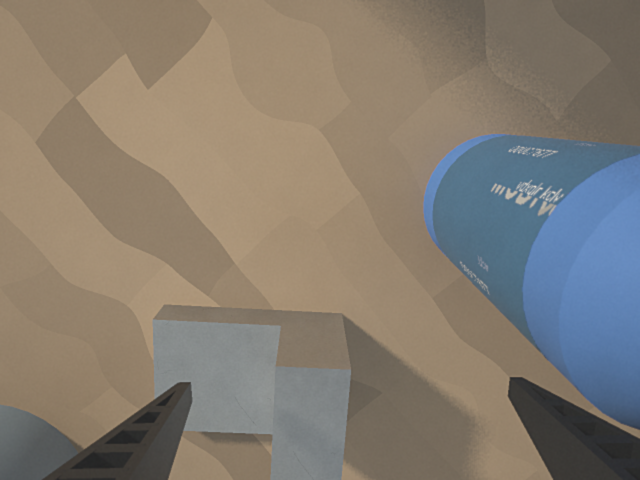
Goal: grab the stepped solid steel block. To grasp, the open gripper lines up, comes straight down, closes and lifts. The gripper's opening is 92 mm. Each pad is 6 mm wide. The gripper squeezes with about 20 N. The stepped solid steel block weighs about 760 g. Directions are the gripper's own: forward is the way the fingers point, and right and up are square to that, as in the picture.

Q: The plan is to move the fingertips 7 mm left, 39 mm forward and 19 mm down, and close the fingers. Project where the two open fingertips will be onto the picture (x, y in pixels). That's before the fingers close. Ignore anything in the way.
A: [202, 378] and [444, 375]

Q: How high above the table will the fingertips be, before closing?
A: 27 mm

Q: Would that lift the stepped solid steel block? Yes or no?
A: Yes

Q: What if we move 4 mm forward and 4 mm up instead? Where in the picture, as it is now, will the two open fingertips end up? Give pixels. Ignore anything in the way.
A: [193, 372] and [503, 367]

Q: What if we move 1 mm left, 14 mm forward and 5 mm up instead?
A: [197, 351] and [488, 347]

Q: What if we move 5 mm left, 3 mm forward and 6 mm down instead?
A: [177, 404] and [485, 399]

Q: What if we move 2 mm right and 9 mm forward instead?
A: [204, 375] and [503, 371]

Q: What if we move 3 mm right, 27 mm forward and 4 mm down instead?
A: [218, 358] and [483, 355]

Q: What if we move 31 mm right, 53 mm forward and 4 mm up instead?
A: [301, 306] and [531, 304]

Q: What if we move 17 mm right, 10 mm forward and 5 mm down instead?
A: [255, 386] and [547, 381]
